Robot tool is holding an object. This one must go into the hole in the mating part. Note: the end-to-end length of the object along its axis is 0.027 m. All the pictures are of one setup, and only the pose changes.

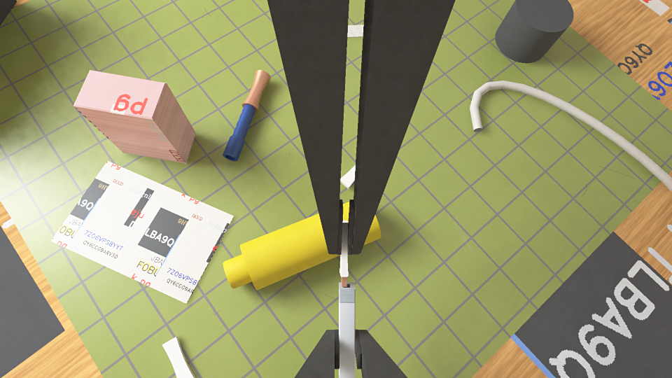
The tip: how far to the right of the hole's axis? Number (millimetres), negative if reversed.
-1
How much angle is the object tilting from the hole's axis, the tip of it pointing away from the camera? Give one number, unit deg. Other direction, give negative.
0
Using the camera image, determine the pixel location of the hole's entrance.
(346, 285)

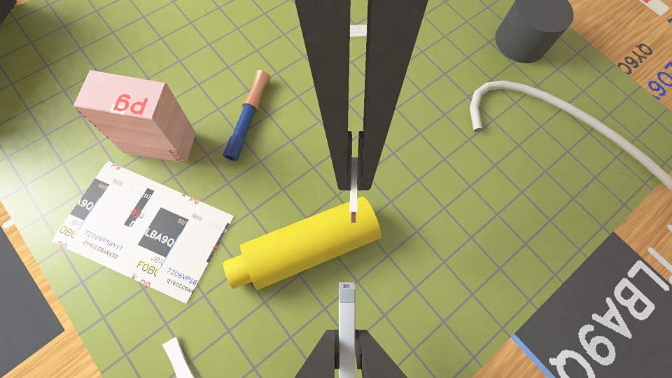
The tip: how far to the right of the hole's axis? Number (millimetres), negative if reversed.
3
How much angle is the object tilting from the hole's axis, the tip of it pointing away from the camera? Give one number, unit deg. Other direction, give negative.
-3
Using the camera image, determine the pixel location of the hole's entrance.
(346, 285)

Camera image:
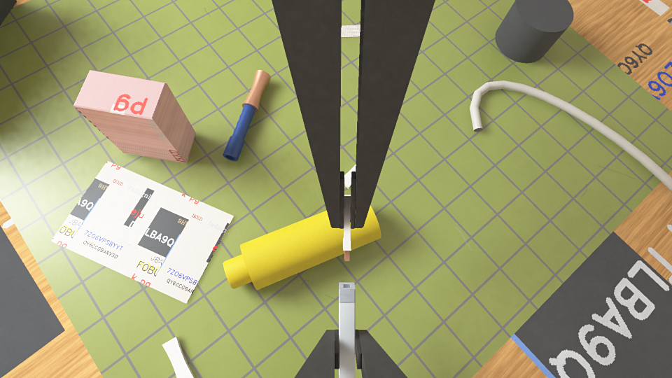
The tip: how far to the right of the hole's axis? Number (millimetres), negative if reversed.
0
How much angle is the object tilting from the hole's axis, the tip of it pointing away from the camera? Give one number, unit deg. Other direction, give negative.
0
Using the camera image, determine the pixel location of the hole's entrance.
(346, 285)

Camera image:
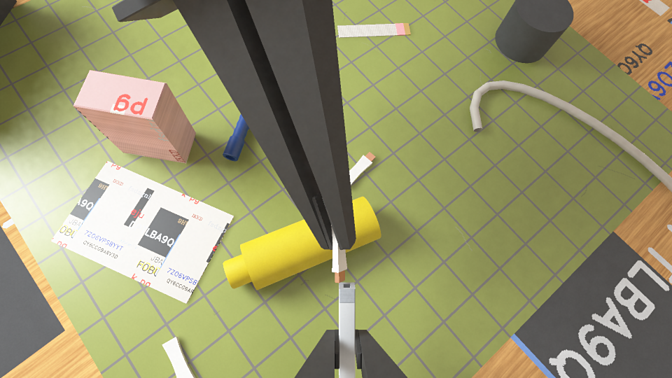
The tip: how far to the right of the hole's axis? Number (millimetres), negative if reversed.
-3
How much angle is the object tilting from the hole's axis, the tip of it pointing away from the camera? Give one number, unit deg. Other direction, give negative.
-2
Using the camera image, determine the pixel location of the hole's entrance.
(346, 285)

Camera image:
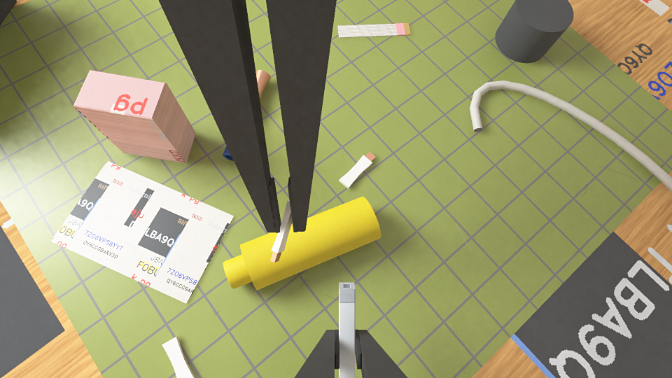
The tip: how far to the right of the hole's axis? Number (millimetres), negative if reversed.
-31
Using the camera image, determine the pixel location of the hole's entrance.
(346, 285)

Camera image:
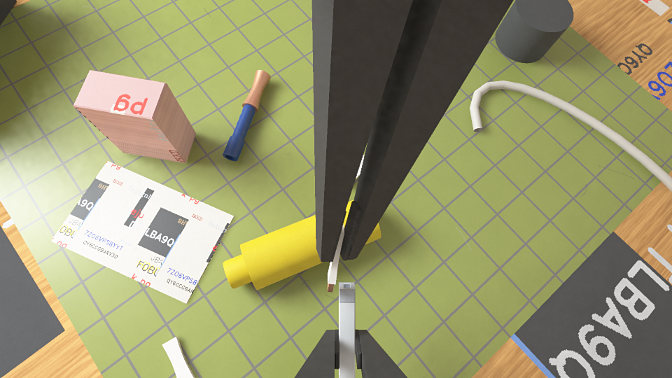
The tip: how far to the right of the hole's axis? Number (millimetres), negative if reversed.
-7
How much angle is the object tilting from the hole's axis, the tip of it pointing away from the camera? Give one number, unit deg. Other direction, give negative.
18
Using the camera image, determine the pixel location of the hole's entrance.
(346, 285)

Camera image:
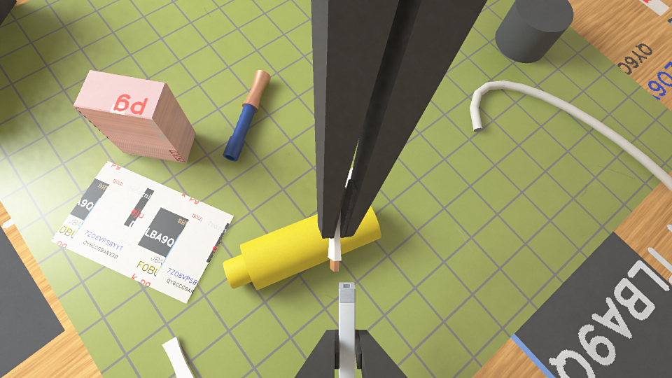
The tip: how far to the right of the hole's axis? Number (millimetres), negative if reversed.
-5
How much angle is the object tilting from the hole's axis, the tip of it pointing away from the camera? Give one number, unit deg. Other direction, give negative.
0
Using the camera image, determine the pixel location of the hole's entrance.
(346, 285)

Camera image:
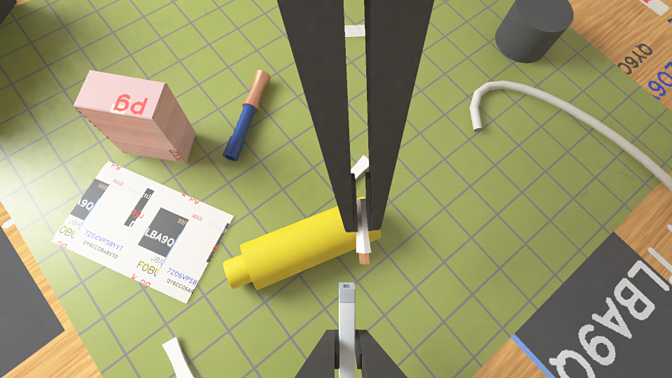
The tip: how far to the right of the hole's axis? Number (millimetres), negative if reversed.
7
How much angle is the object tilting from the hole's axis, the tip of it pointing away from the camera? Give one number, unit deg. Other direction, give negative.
-5
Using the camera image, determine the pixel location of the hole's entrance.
(346, 285)
